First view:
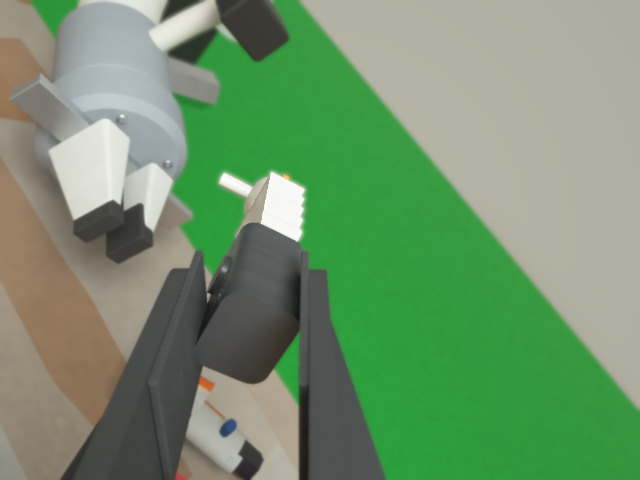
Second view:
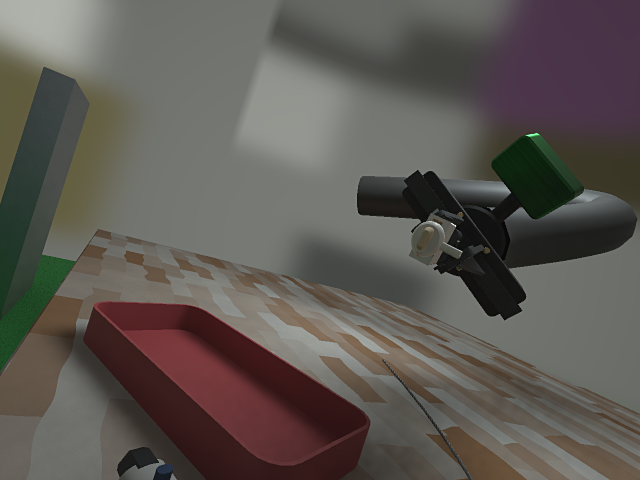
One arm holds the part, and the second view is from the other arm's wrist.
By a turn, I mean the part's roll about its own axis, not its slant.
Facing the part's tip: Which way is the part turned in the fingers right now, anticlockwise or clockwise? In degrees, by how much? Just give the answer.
anticlockwise, 29°
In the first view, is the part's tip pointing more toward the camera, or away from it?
away
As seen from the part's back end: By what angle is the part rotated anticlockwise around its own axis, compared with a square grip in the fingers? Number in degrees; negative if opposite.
-29
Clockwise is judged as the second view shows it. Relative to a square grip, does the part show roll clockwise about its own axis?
no
